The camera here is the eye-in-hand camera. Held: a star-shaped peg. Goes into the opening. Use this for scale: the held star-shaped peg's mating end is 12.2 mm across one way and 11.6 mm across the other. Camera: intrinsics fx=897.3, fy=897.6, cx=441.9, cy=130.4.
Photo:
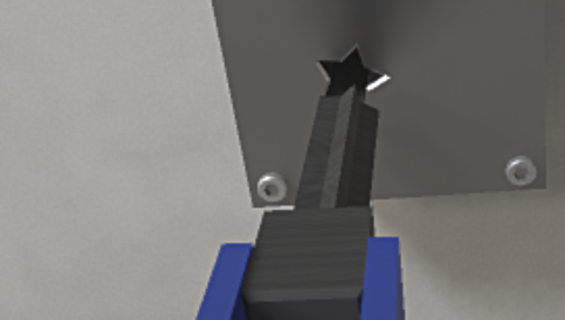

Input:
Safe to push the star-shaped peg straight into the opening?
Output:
No. Shift the star-shaped peg 1 mm to the left and 3 mm toward the viewer. Then slide it straight in.
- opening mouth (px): [349, 79]
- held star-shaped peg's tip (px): [347, 110]
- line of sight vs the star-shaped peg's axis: 27°
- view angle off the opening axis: 26°
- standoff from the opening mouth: 8 mm
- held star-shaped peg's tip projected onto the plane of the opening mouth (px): [350, 94]
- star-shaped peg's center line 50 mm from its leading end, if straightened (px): [322, 259]
